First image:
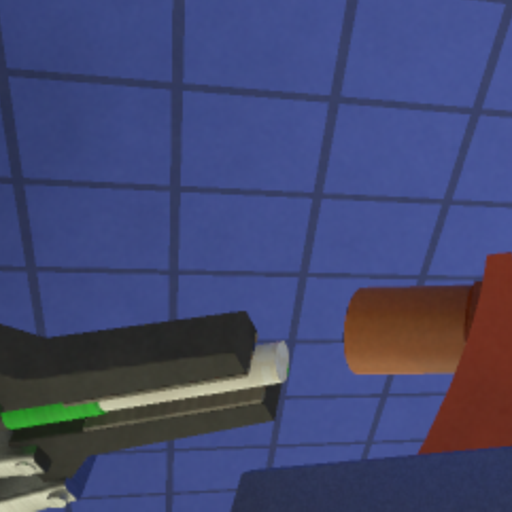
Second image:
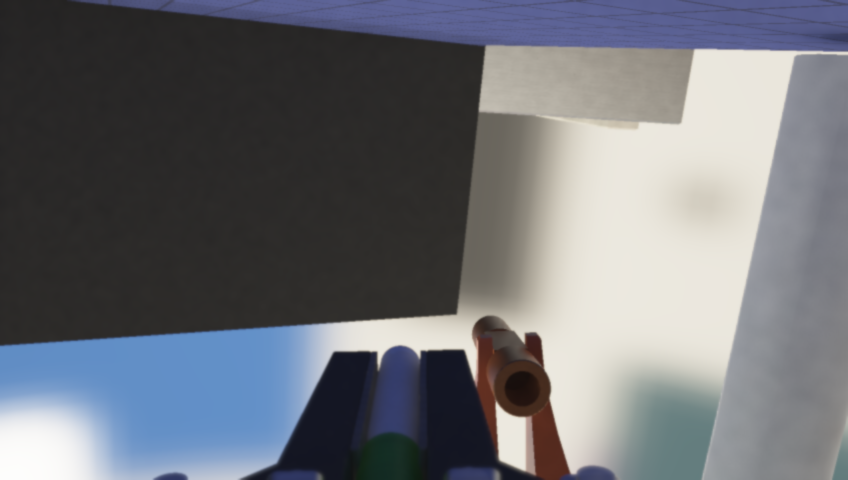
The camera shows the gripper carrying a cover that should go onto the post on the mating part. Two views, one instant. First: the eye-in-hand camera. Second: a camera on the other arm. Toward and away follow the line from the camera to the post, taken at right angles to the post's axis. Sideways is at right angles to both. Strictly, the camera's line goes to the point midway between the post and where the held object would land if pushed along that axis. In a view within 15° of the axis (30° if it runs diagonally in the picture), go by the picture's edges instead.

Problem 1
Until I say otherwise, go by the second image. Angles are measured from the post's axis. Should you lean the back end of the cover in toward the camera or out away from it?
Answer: toward
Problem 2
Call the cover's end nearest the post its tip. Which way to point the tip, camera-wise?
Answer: Away from the camera.
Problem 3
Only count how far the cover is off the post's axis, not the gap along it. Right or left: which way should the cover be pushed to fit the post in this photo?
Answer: It should be pushed to the left.
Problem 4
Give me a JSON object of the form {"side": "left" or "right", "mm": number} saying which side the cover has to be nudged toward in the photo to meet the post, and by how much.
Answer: {"side": "left", "mm": 26.4}
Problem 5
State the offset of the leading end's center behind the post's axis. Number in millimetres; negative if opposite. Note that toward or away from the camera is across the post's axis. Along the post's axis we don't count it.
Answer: 21.1
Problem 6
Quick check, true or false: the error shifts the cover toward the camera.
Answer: False
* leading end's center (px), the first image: (358,329)
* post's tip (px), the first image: (282,361)
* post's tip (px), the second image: (400,364)
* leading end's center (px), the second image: (522,388)
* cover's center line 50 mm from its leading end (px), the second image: (502,353)
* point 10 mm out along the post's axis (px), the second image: (401,348)
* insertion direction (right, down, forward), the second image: [0.00, 0.18, -0.98]
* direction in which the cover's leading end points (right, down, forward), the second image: [-0.01, 0.01, -1.00]
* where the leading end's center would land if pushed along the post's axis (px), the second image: (540,438)
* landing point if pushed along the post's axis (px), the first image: (215,353)
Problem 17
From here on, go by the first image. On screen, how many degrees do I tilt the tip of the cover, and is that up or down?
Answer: 8°, down
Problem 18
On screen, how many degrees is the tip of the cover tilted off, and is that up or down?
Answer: 8°, up
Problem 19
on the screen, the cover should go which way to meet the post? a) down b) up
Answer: a
